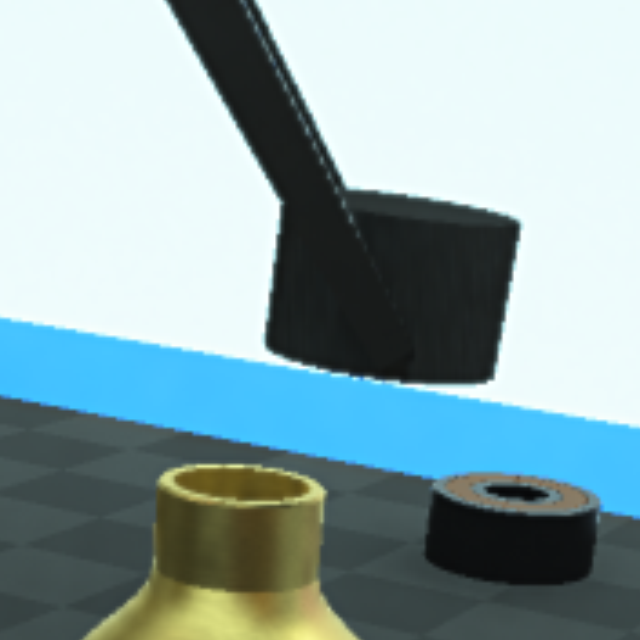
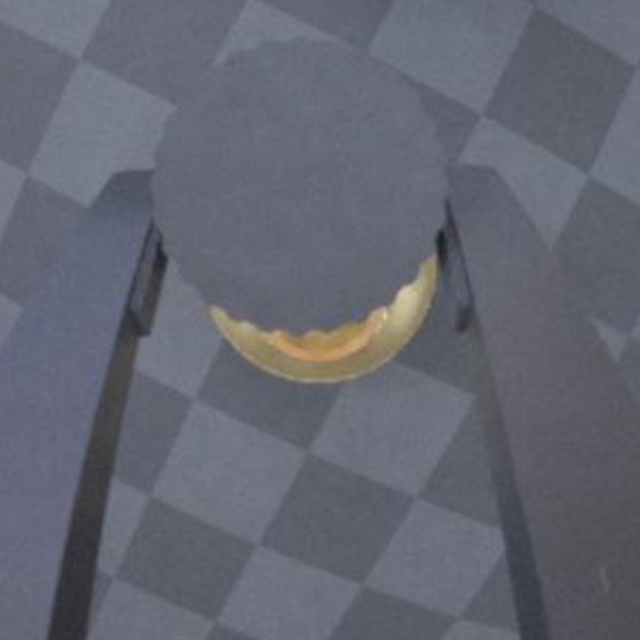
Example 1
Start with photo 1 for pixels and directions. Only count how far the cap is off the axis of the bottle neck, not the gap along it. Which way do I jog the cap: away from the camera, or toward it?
toward

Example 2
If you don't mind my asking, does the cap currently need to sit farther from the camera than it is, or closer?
closer

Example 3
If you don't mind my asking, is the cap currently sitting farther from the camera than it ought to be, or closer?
farther

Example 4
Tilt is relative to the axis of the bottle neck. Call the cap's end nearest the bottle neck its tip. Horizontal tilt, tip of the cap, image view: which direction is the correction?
Right

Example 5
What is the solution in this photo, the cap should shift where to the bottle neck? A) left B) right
A
